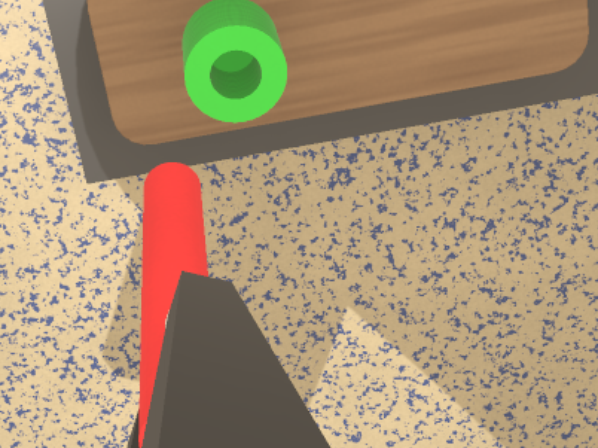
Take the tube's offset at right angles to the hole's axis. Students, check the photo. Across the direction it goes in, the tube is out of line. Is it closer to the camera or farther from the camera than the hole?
Farther
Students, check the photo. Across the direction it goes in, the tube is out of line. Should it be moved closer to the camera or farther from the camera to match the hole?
Closer
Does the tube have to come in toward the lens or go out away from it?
in
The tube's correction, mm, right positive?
12.8 mm
